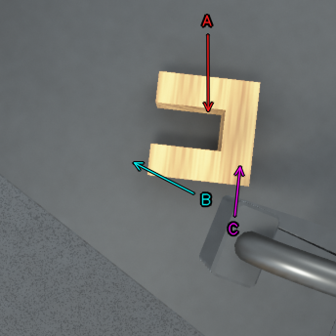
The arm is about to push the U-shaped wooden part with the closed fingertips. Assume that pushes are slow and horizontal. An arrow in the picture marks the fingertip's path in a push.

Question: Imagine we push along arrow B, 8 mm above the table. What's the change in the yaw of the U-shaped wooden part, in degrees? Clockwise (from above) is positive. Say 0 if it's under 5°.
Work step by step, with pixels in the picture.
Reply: The push goes from (193, 193) to (134, 162).
In the picture, it goes mostly left.
The center of mass is at (208, 130).
The push's line passes below the center of mass.
Pushing left, below the center of mass, turns it clockwise.
Answer: 11
